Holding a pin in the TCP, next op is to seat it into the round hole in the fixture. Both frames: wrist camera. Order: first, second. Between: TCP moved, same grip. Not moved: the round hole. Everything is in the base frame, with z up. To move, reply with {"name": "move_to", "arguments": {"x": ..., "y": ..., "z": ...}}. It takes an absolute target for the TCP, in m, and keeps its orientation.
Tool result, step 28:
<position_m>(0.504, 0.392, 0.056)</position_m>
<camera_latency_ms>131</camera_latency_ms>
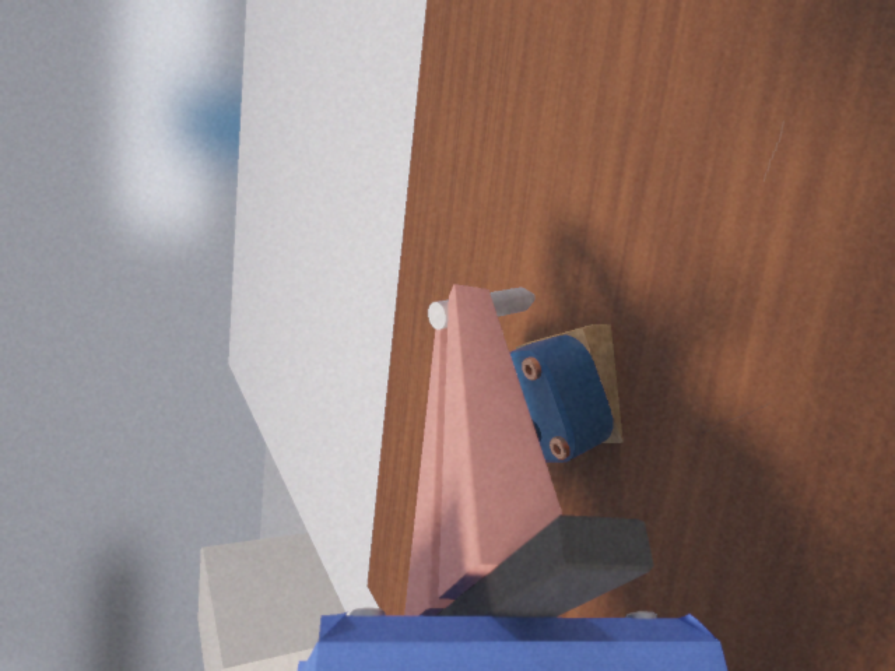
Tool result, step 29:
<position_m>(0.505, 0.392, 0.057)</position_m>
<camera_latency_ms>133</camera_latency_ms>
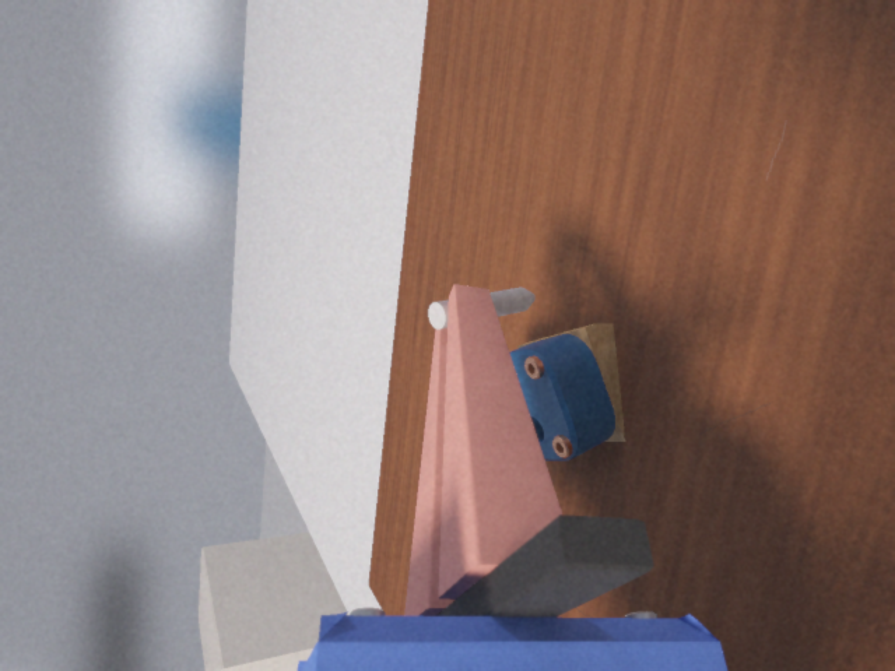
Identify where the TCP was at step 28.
(0.504, 0.392, 0.056)
